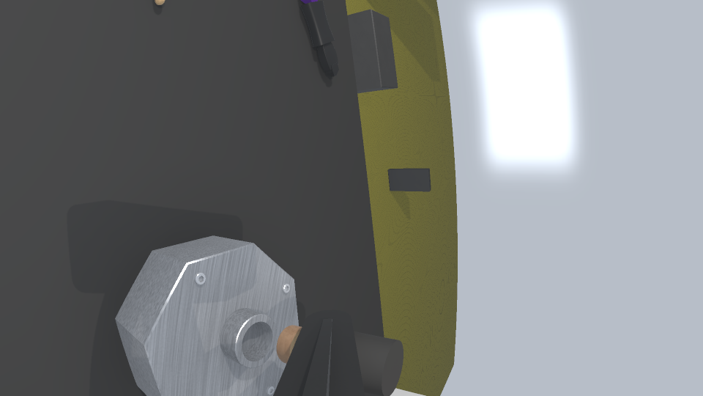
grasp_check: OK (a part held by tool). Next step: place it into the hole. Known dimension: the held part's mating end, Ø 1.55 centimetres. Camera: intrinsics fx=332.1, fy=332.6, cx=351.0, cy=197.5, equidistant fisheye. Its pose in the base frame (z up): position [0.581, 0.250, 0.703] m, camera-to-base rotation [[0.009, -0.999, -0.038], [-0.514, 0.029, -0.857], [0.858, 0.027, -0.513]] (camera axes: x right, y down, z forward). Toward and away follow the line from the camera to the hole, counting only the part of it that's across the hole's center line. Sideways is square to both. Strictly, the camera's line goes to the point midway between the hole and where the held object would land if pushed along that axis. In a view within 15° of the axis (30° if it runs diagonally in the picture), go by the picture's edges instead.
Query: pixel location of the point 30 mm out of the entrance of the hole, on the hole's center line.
(318, 365)

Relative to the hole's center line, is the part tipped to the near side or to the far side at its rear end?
Far side

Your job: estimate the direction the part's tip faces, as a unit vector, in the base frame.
[-0.03, 0.06, -1.00]

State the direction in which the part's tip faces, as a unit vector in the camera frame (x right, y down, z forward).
[-0.89, 0.01, 0.46]

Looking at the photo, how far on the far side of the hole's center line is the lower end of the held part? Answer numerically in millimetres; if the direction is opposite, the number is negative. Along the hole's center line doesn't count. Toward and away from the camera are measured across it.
3.0

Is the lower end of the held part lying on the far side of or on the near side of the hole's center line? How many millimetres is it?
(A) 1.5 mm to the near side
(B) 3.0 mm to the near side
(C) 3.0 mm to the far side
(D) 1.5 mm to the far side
C

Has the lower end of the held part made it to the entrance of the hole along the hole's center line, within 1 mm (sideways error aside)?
No

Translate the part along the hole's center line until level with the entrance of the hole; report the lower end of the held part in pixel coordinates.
(265, 335)

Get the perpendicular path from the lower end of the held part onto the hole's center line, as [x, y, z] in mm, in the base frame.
[-1.4, 4.7, 0.0]

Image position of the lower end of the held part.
(288, 343)

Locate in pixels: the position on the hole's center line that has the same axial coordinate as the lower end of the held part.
(280, 351)

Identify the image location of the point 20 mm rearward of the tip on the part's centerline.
(333, 355)

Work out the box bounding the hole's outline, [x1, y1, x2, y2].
[241, 321, 272, 361]

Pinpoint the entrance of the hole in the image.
(257, 341)

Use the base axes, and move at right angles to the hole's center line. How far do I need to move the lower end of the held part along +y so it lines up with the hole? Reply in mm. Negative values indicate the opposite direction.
4.7

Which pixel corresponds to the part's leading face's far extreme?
(298, 347)
